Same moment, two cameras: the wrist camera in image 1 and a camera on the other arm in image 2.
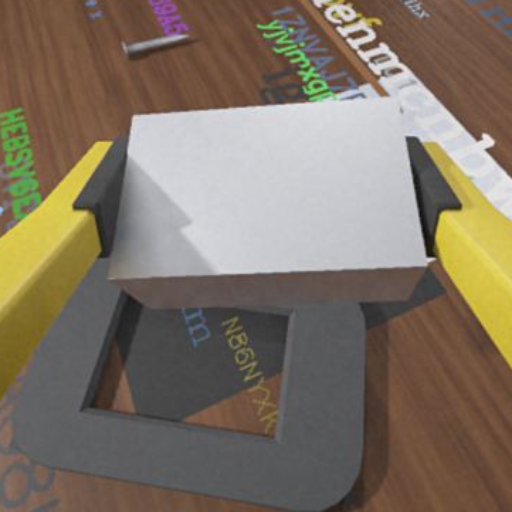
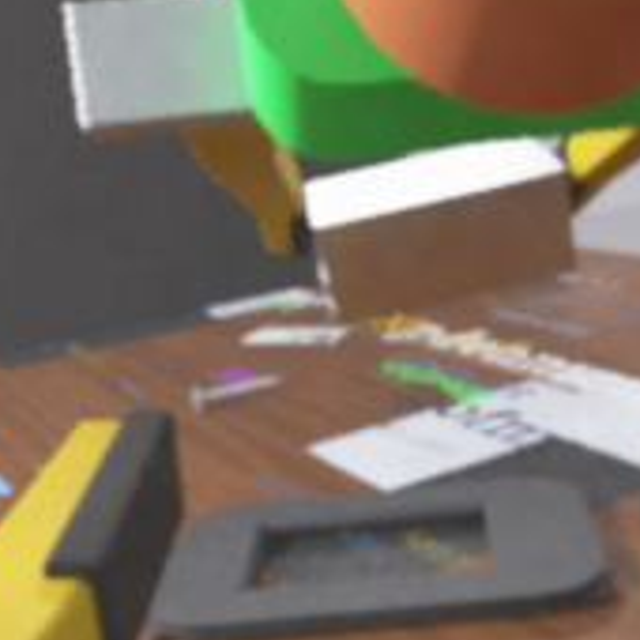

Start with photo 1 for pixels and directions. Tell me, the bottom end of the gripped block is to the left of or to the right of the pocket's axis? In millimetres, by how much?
right, 30 mm
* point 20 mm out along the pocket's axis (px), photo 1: [185, 339]
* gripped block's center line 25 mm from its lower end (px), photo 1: [262, 182]
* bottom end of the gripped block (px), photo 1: [274, 228]
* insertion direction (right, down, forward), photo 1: [0.01, 0.59, 0.80]
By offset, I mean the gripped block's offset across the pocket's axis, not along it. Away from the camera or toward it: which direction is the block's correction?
Toward the camera.
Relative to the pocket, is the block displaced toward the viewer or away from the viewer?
Away from the viewer
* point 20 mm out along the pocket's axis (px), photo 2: [364, 470]
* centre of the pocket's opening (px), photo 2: [372, 541]
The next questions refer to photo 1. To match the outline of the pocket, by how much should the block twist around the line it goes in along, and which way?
Clockwise, 8°.
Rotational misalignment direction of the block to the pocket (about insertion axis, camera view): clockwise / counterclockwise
counterclockwise
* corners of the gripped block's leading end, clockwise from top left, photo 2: [323, 279], [536, 229], [577, 271], [337, 329]
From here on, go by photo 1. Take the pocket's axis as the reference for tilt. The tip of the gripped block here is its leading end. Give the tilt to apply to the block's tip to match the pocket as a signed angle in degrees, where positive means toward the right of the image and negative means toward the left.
-8°
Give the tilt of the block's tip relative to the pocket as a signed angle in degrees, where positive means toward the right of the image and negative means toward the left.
+8°
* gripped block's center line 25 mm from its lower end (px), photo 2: [426, 178]
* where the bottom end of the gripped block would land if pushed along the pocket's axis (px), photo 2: [464, 506]
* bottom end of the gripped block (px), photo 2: [443, 275]
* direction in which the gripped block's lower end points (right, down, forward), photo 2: [0.18, 0.84, 0.51]
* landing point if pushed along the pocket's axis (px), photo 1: [273, 318]
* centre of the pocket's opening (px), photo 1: [193, 357]
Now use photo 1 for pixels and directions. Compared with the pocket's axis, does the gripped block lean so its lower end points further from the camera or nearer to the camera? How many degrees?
further, 6 deg
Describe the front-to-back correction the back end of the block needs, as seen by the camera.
Leaning away from the camera
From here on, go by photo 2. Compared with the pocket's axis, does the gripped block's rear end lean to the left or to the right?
left
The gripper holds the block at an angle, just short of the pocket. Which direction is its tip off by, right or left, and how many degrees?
Right, 5 degrees
